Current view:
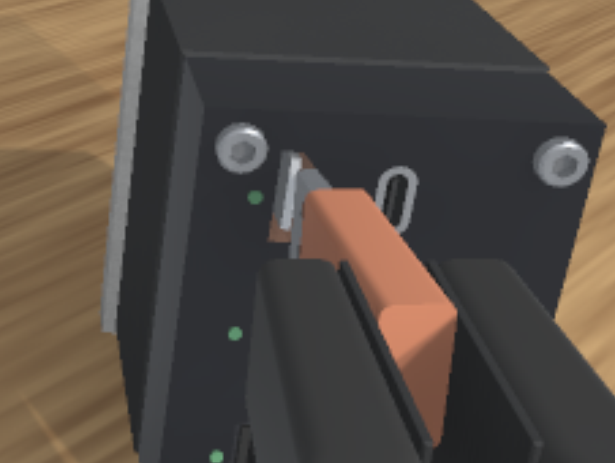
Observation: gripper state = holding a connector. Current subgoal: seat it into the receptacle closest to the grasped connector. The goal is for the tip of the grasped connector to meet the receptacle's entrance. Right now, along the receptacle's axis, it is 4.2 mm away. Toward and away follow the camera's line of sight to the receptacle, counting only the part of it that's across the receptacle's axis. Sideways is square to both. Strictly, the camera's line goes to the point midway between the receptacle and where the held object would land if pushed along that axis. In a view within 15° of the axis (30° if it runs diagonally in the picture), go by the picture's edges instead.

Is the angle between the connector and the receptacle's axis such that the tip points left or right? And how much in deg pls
4° left
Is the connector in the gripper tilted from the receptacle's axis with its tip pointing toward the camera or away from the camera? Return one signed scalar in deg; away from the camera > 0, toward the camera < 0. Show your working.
If it were straight, the connector would be seen about 35° from end-on
It's seen about 33° from end-on
Its tail end leans 35 - 33 = 2° toward the camera, so its tip points away from the camera
Answer: 2
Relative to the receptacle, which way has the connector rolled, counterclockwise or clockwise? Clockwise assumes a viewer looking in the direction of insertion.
counterclockwise
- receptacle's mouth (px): (292, 197)
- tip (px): (308, 215)
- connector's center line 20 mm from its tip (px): (360, 298)
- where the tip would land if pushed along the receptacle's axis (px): (300, 199)
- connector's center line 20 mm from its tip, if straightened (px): (353, 309)
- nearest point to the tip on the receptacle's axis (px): (300, 214)
